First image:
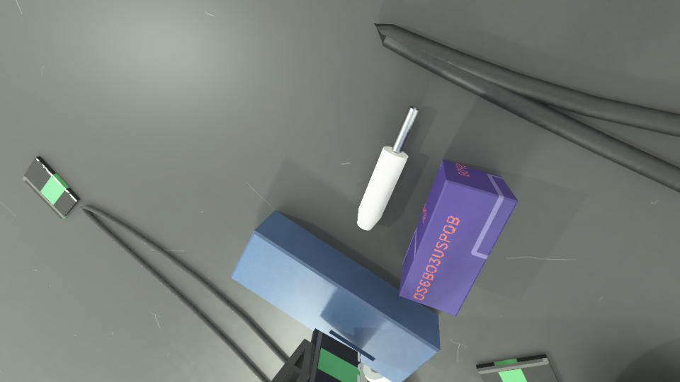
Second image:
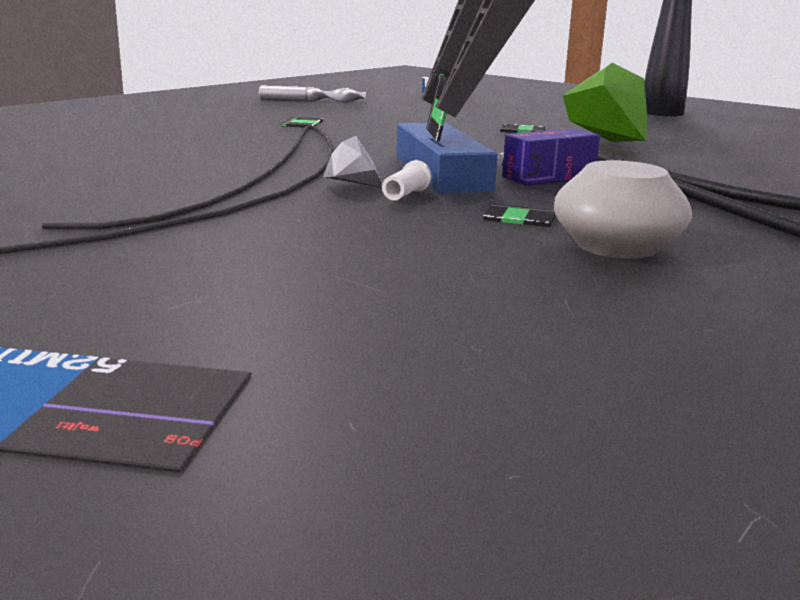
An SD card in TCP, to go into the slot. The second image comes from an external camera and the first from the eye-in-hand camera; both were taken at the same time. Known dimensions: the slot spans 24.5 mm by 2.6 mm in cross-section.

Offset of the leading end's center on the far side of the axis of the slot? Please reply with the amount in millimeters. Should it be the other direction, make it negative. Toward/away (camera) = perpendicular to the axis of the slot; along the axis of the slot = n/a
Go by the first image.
-2.0
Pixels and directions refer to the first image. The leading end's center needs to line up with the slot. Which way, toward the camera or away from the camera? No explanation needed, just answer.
away
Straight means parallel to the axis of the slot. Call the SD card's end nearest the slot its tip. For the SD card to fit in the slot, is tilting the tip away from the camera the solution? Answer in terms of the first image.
No
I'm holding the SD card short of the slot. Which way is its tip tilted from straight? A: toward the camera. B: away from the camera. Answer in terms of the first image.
B
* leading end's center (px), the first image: [336, 342]
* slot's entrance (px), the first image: [352, 345]
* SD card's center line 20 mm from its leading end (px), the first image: [332, 380]
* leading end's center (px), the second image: [432, 135]
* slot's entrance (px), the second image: [436, 142]
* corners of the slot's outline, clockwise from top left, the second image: [428, 138], [432, 138], [445, 146], [440, 147]
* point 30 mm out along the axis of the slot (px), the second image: [439, 87]
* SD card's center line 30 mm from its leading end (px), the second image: [445, 82]
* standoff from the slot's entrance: 2.7 mm
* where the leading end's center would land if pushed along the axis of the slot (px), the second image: [432, 140]
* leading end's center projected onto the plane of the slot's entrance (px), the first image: [338, 337]
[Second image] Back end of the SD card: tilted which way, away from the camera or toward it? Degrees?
Toward the camera, 3°
